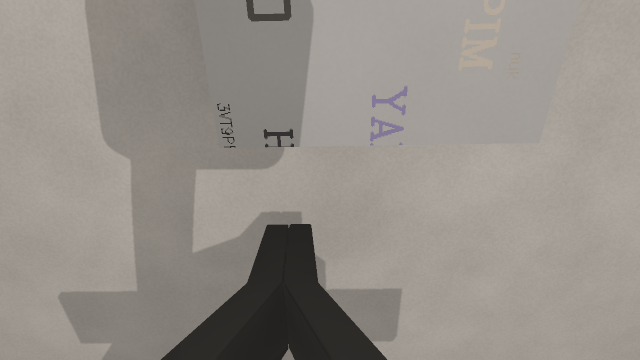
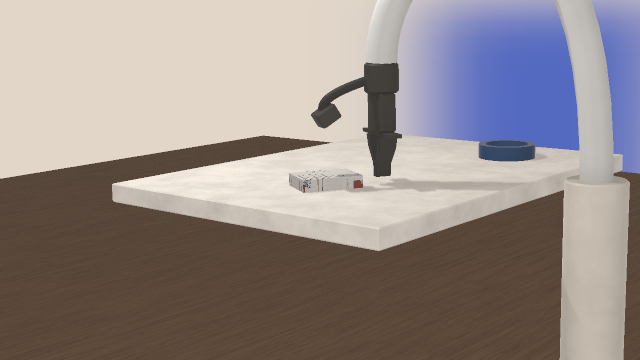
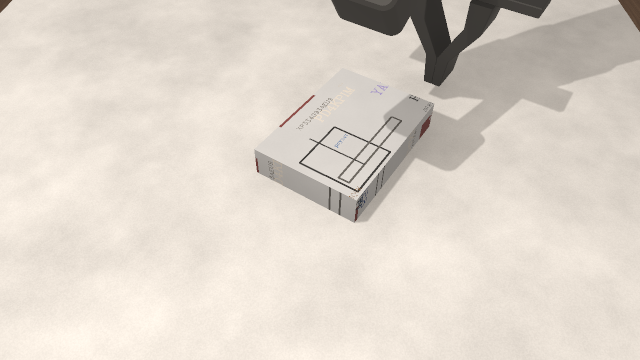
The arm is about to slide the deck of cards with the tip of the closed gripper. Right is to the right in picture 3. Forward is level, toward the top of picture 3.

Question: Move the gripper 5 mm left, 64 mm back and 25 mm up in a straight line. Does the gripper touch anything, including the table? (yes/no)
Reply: no
